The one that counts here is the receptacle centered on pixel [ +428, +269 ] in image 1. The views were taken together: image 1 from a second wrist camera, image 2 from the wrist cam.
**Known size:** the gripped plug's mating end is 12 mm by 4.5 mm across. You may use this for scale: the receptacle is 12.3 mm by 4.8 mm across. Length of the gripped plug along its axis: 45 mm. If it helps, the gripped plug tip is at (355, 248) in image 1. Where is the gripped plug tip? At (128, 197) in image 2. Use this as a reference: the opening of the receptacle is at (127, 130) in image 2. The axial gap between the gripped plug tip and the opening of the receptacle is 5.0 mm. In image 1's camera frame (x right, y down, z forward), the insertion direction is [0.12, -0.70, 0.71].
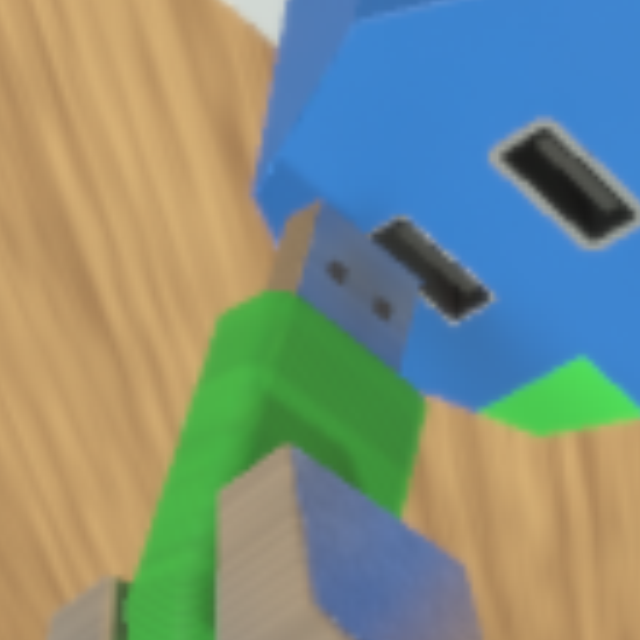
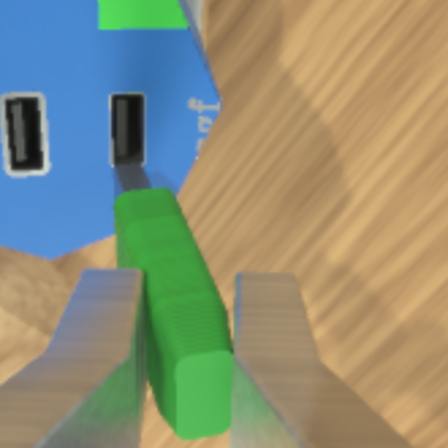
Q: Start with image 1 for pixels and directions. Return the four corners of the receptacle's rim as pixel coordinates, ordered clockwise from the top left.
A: (360, 241), (402, 216), (495, 297), (453, 321)
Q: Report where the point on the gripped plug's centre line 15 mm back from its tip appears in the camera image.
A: (316, 389)
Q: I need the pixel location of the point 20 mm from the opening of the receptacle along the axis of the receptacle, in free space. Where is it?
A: (414, 443)
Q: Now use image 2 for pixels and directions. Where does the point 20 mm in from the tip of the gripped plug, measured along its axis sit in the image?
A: (157, 272)
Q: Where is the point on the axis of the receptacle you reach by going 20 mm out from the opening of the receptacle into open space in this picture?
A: (134, 196)
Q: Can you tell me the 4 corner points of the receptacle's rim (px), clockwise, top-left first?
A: (111, 94), (143, 93), (143, 165), (112, 166)
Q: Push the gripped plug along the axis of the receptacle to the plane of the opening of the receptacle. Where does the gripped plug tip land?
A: (127, 181)
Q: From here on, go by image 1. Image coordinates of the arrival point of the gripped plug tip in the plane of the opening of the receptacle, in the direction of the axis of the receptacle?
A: (359, 208)
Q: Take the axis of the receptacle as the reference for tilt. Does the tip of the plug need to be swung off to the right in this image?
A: No.
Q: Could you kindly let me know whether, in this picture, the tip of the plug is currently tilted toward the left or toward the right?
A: The tip is tilted toward the right.
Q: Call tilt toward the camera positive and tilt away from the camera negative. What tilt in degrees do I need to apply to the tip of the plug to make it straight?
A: -6°
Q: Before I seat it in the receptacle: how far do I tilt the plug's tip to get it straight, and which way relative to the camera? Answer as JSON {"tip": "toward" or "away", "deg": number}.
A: {"tip": "away", "deg": 6}
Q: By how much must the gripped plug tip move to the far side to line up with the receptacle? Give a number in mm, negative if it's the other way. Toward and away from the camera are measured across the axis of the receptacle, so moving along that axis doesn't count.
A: 6.4
